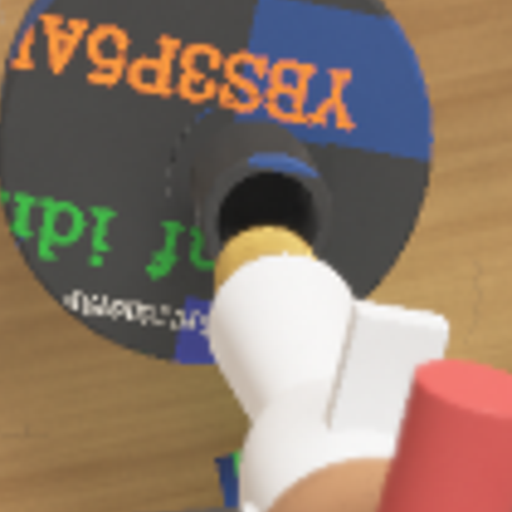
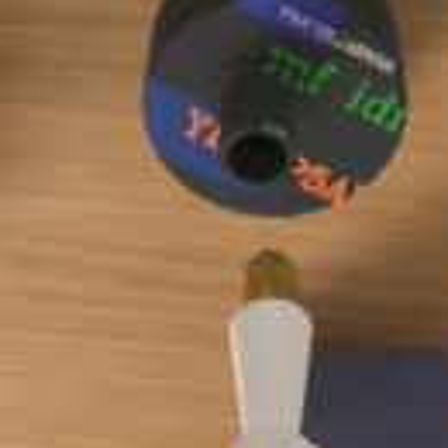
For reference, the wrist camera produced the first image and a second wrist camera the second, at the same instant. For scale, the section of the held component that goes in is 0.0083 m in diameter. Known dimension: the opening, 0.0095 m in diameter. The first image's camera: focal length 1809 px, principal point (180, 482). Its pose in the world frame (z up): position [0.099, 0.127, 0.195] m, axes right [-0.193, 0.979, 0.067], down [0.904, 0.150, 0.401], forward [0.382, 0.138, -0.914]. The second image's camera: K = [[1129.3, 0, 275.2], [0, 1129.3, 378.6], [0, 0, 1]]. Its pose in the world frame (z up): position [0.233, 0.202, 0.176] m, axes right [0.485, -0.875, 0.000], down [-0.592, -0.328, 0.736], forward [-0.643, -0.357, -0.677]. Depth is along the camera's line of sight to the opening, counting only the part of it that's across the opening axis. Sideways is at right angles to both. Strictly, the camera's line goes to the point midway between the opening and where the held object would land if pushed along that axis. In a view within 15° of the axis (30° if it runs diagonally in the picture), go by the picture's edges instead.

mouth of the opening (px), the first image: (268, 222)
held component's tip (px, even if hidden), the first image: (261, 267)
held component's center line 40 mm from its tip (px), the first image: (335, 480)
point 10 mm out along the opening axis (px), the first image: (281, 254)
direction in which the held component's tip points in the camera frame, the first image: [-0.07, -0.43, 0.90]
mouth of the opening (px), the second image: (257, 158)
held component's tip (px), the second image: (270, 264)
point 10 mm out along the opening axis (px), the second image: (256, 199)
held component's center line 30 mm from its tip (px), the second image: (271, 420)
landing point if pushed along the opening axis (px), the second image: (271, 174)
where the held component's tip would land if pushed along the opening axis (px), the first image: (236, 199)
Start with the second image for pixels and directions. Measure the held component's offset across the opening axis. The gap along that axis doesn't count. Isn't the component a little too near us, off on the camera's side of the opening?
No
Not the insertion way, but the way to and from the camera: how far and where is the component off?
3 mm too far from the camera
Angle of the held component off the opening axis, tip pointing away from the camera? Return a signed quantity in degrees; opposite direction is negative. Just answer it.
2
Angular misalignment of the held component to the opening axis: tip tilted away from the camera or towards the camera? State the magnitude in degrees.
away, 2 degrees
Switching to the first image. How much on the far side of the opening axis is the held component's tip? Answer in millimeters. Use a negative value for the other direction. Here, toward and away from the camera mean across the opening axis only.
-3
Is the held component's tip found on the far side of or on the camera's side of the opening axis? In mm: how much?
camera's side, 3 mm
